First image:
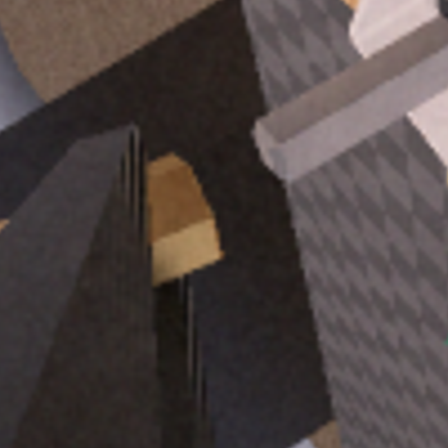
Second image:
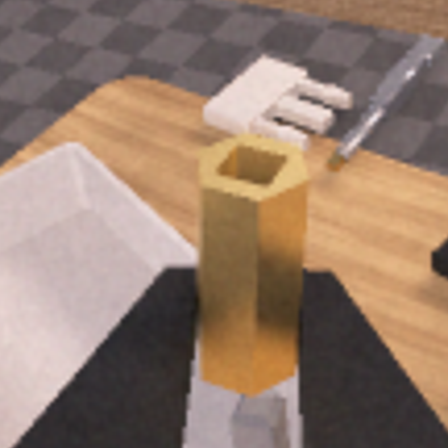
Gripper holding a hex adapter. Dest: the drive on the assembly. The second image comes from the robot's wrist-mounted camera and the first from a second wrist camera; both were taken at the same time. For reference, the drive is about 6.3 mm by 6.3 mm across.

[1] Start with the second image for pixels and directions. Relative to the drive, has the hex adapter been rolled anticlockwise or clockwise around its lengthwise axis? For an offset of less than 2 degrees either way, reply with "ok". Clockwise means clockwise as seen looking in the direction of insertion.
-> Clockwise
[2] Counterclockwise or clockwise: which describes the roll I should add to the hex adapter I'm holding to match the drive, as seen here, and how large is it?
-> Counterclockwise, 6°.
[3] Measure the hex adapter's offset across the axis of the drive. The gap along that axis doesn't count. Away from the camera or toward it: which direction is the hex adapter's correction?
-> Away from the camera.
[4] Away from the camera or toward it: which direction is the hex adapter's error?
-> Toward the camera.
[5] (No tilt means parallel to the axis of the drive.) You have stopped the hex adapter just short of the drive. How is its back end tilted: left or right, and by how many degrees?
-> Right, 7°
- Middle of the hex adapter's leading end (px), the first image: (198, 204)
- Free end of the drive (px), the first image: (265, 155)
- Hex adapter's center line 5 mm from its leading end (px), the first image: (159, 221)
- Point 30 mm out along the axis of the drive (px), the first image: (44, 276)
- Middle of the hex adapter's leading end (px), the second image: (245, 360)
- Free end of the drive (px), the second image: (256, 405)
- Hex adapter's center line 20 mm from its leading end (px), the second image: (249, 239)
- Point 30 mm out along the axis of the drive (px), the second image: (234, 232)
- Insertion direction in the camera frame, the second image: [0.14, 0.89, 0.44]
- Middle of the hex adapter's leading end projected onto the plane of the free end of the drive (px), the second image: (252, 414)
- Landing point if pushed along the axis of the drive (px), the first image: (272, 163)
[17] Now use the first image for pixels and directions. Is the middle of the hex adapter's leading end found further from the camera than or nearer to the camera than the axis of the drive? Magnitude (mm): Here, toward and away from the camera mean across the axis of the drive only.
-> 1.3 mm nearer
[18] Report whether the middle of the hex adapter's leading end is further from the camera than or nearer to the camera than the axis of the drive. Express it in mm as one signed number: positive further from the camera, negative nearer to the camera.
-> -1.3
